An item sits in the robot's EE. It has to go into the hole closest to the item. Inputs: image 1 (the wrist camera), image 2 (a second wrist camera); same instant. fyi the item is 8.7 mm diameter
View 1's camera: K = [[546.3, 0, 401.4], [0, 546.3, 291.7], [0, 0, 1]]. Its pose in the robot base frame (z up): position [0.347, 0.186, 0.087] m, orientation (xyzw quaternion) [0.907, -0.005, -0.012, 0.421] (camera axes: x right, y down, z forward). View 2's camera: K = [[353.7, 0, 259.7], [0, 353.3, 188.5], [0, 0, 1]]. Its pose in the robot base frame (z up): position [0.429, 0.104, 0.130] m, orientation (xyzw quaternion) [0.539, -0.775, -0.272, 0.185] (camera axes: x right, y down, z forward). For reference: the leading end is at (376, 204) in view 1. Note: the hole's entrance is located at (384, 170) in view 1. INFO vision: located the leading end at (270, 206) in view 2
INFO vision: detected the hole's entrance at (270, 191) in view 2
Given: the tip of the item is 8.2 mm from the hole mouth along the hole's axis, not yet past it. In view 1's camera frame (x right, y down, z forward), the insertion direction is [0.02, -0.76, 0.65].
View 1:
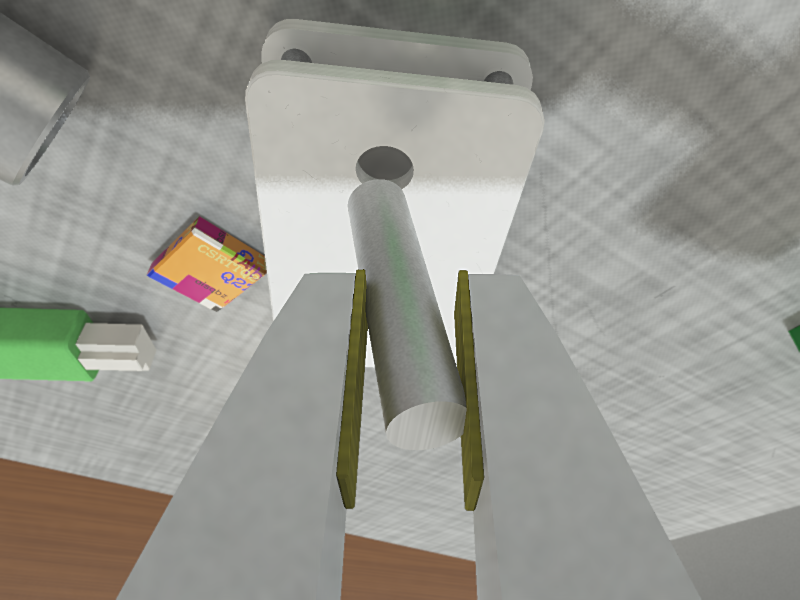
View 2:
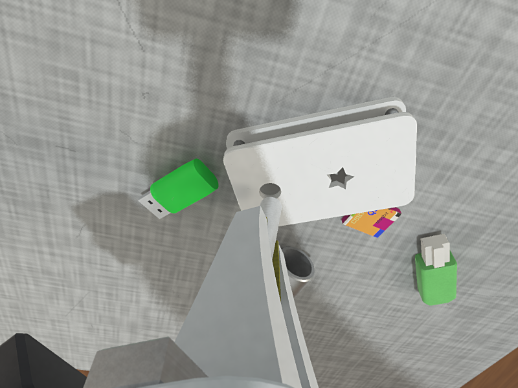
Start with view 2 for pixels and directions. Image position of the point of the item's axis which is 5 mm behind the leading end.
(269, 213)
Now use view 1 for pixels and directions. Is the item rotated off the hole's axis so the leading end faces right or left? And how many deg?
10° left
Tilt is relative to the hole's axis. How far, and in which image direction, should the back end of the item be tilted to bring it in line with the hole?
10° to the left
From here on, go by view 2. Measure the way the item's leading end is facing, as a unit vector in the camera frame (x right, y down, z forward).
[0.15, -0.49, 0.86]
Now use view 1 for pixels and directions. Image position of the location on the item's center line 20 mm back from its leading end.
(399, 299)
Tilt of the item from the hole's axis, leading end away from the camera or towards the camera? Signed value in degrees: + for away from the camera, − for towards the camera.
6
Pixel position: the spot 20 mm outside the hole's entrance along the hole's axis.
(378, 263)
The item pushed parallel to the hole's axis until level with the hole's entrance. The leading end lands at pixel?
(379, 170)
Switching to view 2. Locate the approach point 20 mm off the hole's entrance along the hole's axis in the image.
(270, 225)
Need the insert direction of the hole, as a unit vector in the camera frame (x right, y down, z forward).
[0.01, -0.62, 0.78]
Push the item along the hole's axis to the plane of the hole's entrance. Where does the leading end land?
(270, 193)
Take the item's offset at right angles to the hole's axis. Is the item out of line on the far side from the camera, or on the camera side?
On the far side from the camera, 0.8 mm.
